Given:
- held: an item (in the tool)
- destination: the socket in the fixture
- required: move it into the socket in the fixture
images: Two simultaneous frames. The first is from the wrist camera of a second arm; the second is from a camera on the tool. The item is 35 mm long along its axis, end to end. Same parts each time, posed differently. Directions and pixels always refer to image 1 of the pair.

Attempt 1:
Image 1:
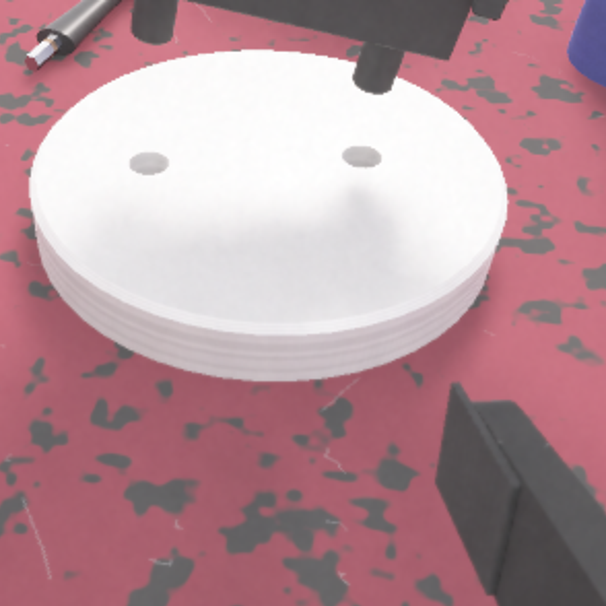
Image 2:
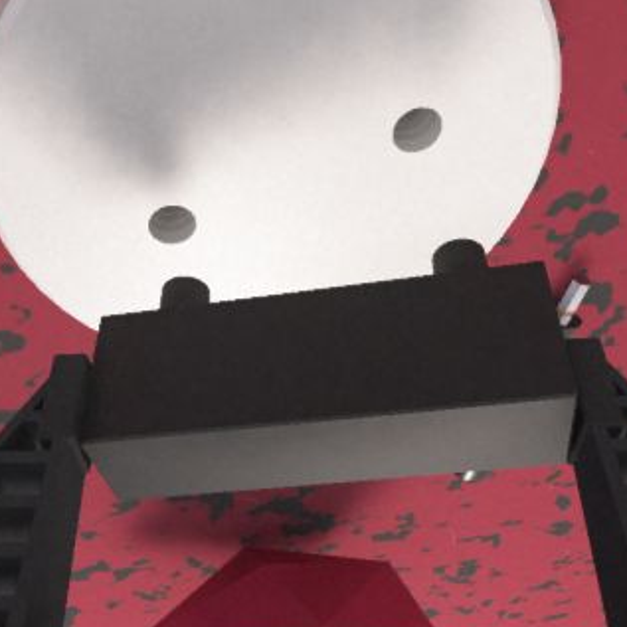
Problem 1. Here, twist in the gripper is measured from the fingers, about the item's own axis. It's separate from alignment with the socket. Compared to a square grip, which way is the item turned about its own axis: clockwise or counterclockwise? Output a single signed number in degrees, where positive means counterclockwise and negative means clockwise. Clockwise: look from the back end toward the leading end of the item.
7

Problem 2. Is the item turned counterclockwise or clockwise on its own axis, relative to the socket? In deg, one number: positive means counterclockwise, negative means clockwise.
-7

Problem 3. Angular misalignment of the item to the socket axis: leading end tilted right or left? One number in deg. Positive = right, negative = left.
-10

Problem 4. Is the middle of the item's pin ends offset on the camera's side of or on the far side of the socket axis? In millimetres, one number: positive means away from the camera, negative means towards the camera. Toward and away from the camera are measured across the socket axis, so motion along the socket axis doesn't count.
6.6
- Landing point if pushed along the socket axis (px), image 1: (256, 142)

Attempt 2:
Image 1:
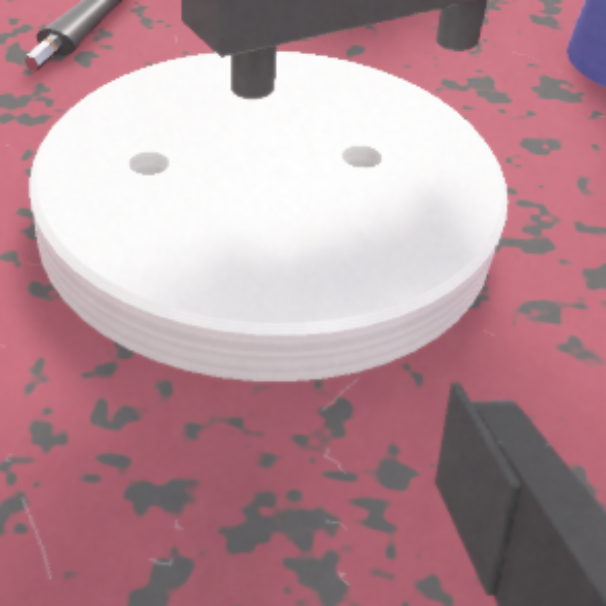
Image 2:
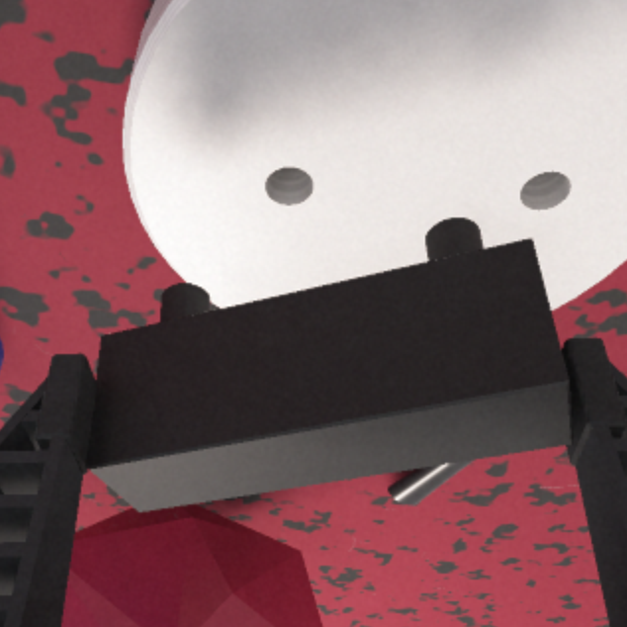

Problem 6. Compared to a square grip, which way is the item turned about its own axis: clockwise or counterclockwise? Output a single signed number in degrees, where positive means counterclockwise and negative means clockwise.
15

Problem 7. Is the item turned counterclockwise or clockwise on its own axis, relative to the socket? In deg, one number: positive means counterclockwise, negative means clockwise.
20

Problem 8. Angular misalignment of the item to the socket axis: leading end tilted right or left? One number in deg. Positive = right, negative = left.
3

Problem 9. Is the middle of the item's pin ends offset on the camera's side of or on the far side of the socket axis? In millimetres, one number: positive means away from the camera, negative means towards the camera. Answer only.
4.2
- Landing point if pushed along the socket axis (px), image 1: (343, 155)

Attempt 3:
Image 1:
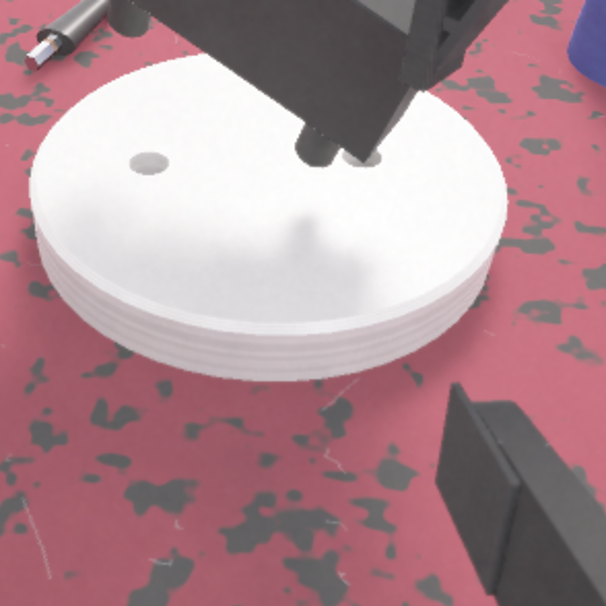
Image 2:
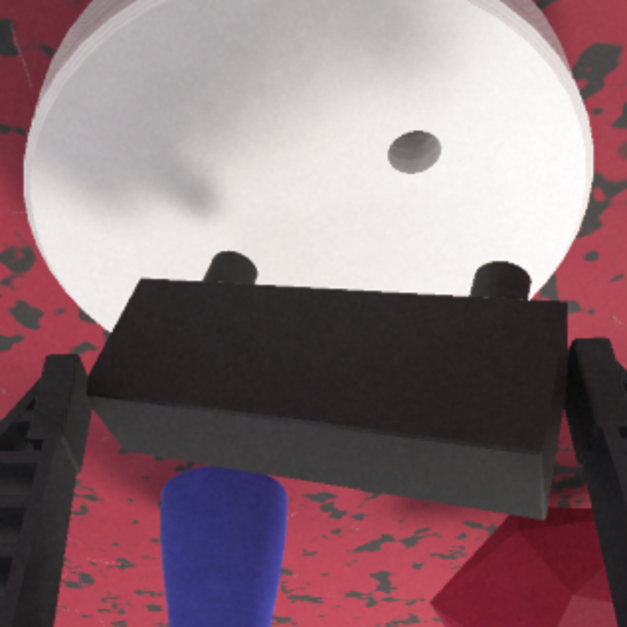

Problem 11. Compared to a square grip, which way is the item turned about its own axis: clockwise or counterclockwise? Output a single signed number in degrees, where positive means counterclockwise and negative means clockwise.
13

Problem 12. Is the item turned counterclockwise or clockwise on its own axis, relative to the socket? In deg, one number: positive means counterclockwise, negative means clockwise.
-34

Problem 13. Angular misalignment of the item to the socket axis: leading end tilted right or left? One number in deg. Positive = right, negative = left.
-16
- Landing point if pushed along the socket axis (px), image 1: (217, 159)

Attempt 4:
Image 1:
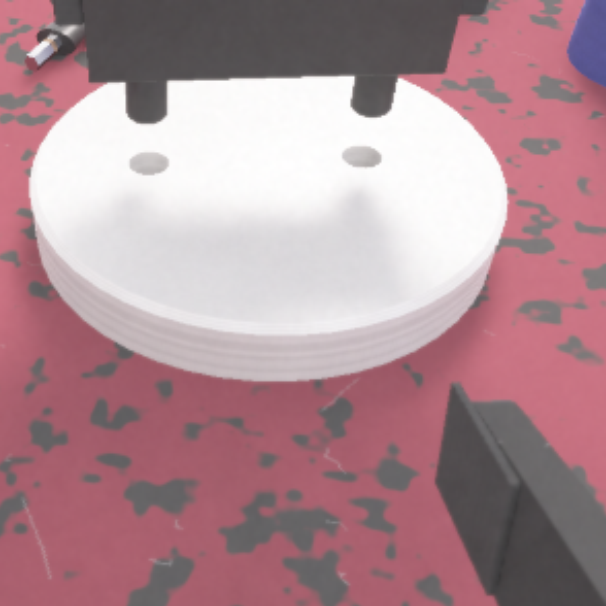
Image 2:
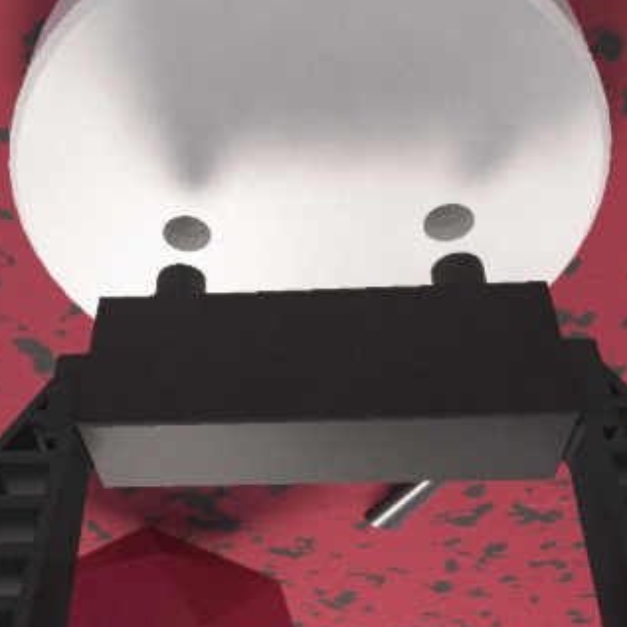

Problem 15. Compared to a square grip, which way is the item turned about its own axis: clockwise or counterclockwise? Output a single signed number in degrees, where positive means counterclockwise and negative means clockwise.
0

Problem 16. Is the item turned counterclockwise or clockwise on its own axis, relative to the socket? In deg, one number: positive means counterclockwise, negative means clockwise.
0

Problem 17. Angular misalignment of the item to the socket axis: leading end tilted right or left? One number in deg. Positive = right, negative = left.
0

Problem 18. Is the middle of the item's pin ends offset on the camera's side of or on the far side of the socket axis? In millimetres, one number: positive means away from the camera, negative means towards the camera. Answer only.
0.0
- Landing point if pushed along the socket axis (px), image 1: (255, 159)

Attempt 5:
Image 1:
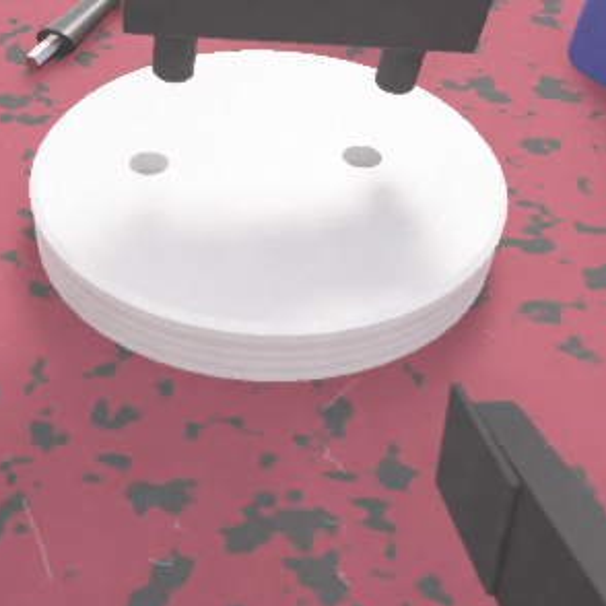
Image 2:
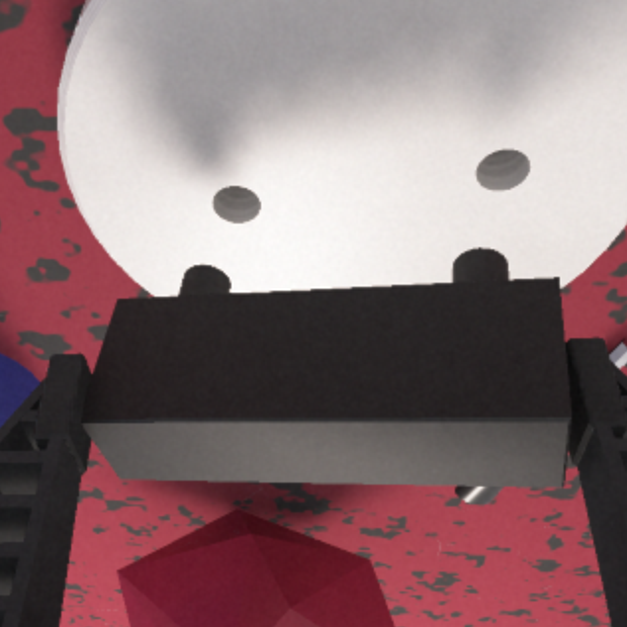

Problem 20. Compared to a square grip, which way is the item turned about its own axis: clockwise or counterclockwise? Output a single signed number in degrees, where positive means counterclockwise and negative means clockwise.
9

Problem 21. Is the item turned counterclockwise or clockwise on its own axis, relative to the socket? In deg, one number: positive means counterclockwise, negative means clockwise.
1

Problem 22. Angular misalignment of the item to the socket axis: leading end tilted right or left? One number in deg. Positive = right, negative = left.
-5

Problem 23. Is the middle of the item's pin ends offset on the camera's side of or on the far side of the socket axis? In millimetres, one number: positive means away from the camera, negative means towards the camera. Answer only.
4.8
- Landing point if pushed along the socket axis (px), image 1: (278, 148)
